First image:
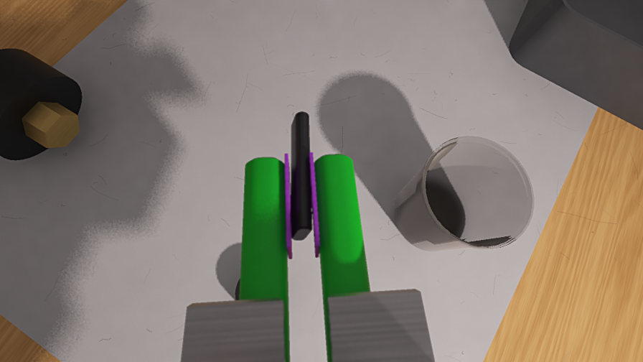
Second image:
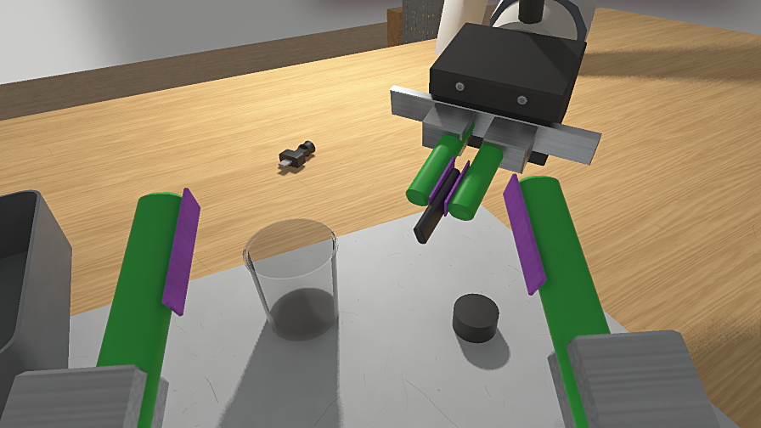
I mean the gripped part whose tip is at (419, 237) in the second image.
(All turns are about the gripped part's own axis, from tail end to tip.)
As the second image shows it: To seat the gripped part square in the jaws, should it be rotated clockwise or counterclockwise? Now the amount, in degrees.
clockwise, 17 degrees
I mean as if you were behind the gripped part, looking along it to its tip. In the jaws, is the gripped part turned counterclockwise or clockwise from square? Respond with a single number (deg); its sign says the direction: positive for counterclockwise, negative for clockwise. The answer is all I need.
-17
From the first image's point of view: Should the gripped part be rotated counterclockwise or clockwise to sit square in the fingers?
counterclockwise
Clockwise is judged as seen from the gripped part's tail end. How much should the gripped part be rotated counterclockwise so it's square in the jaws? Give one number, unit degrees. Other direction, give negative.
17
